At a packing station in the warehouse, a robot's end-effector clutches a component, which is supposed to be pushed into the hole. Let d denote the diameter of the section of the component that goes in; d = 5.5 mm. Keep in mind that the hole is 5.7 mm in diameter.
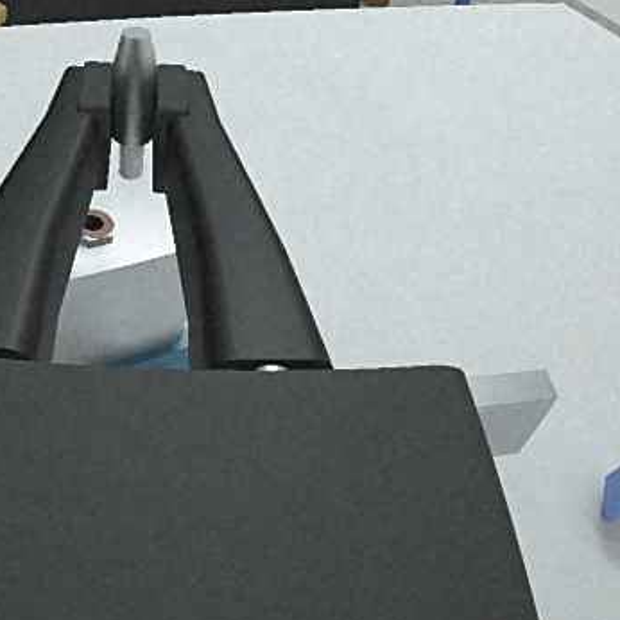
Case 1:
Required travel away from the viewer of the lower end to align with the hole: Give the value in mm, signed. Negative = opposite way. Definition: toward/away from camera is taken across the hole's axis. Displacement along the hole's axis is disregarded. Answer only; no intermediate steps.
-1

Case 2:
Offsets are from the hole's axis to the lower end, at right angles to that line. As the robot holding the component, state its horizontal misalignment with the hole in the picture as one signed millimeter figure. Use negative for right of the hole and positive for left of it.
-7 mm

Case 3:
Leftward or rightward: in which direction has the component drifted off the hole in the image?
Rightward

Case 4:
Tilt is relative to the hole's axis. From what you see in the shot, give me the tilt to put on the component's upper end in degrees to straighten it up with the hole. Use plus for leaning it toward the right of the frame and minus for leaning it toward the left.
6°

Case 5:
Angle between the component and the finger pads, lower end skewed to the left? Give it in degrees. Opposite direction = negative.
0
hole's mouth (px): (92, 223)
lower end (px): (130, 175)
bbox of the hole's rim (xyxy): [80, 215, 103, 230]
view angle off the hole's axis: 50°
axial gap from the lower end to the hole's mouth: 15 mm
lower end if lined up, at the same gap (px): (99, 173)
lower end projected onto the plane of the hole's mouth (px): (121, 224)
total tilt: 6°
